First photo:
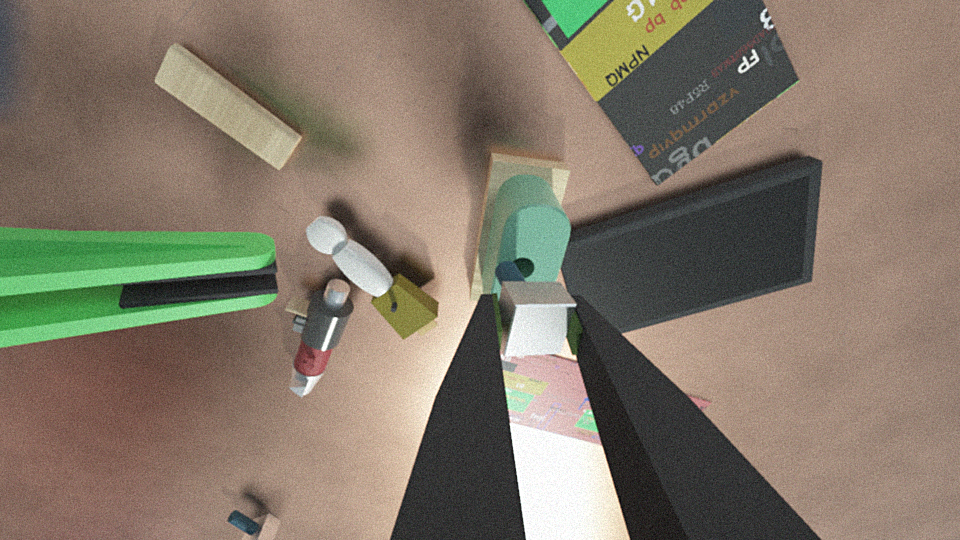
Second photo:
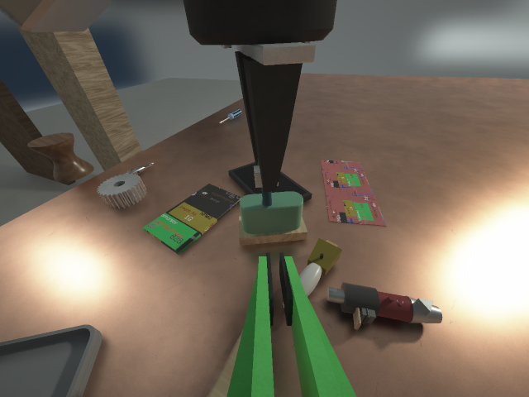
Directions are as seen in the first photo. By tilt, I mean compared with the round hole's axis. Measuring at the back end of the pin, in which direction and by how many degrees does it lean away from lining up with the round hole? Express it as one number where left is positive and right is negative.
-11°
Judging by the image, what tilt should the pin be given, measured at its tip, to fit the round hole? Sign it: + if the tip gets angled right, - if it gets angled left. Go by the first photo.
11°
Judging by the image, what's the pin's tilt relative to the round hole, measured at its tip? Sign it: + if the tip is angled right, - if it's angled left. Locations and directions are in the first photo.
-11°
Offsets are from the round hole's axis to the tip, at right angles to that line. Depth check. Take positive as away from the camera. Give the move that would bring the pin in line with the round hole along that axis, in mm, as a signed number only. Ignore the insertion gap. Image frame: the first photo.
+2
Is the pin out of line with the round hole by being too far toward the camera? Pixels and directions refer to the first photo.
Yes
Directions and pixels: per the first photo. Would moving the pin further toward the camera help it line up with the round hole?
No
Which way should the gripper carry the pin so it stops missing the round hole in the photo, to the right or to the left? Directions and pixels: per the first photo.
It should carry it to the right.
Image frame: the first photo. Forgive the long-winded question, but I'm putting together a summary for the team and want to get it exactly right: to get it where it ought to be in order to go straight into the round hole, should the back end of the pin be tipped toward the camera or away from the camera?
Toward
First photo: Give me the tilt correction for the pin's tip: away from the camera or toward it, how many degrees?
Away from the camera, 3°
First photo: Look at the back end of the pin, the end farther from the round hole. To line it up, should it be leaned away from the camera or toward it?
Toward it
